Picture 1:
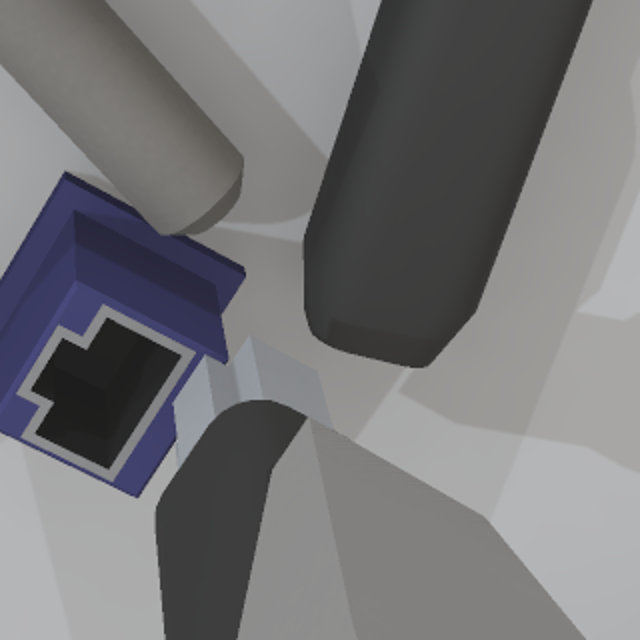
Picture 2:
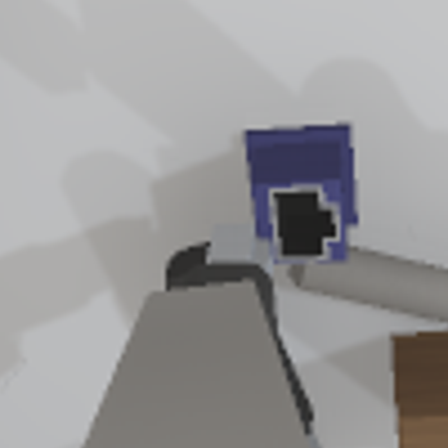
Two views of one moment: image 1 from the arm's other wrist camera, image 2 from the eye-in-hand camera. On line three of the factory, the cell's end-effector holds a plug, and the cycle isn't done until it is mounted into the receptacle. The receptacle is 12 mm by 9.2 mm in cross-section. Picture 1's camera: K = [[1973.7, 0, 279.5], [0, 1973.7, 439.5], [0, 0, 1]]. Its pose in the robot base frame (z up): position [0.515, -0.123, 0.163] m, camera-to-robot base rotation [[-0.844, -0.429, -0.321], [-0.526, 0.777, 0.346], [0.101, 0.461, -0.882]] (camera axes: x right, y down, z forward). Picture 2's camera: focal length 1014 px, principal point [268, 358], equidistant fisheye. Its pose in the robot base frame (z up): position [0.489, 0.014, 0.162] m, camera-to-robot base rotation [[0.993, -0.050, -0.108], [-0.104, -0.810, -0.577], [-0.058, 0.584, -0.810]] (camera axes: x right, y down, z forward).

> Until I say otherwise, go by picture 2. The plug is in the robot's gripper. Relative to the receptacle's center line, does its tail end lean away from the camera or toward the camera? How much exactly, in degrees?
0.0 deg
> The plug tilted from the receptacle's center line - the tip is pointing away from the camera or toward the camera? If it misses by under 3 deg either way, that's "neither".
neither
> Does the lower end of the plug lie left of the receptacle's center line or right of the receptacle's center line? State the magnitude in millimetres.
9.2 mm left
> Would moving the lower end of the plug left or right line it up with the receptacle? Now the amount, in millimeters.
9.2 mm right
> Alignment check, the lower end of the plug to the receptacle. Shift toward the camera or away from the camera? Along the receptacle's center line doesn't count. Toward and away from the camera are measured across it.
Toward
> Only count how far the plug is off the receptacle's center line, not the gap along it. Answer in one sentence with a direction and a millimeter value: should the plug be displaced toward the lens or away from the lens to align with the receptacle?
It should be displaced 6.6 mm toward the lens.
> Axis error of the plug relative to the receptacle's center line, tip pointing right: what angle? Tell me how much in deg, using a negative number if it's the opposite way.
0.0
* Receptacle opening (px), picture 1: [107, 394]
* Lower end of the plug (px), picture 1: [245, 407]
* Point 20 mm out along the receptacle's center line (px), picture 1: [114, 516]
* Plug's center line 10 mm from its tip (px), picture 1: [256, 464]
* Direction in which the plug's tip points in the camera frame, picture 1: [-0.10, -0.46, 0.88]
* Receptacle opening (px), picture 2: [299, 224]
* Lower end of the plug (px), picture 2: [238, 254]
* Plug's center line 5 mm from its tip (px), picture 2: [235, 269]
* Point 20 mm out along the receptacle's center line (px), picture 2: [294, 290]
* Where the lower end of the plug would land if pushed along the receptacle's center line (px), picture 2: [238, 253]
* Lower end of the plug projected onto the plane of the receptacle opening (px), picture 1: [245, 406]
